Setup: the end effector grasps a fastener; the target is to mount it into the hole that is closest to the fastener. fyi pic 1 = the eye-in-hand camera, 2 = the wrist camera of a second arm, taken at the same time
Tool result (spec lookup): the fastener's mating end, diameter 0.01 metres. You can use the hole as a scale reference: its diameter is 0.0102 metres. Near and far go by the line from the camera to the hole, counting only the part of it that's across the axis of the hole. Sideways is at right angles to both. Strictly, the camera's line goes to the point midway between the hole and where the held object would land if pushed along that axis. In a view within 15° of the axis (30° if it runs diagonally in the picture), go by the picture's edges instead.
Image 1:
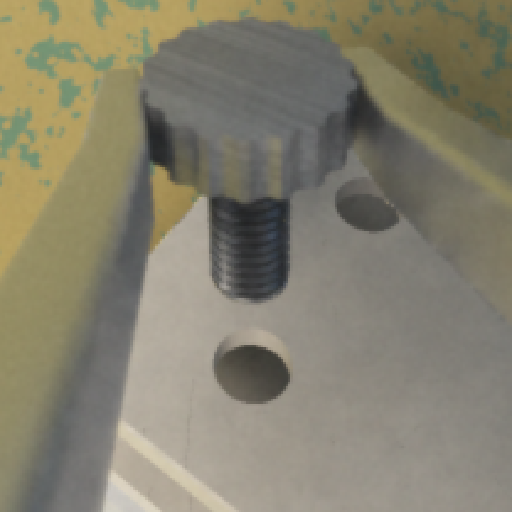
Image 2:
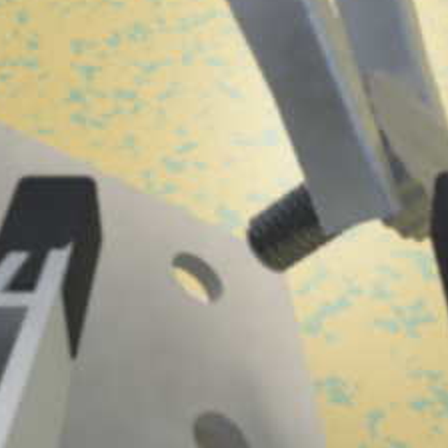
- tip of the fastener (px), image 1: (250, 275)
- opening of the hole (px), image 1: (252, 364)
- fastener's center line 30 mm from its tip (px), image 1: (247, 72)
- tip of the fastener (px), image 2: (265, 246)
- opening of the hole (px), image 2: (198, 277)
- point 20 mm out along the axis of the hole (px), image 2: (277, 196)
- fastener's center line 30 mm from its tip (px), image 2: (422, 140)
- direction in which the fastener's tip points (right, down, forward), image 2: [-0.71, 0.51, 0.48]
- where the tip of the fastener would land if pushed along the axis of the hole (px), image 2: (214, 297)
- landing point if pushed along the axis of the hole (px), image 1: (248, 335)
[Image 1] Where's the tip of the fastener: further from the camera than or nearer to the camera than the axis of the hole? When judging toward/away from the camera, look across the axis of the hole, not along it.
further
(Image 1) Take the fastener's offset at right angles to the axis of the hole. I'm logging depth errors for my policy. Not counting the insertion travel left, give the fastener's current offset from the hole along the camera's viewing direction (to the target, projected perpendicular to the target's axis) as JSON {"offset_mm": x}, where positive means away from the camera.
{"offset_mm": 4}
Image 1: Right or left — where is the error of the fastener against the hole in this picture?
Left
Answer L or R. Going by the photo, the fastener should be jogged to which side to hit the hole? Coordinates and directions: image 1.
R
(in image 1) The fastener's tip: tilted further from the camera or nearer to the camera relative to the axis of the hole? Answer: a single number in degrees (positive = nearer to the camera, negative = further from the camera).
9
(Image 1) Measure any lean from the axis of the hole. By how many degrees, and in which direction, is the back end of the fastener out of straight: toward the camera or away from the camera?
9°, away from the camera
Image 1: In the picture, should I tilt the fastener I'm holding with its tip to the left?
Yes
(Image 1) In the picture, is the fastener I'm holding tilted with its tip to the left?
No
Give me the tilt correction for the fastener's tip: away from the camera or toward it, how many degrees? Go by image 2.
Toward the camera, 2°
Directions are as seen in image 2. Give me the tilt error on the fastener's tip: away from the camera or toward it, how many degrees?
Away from the camera, 2°
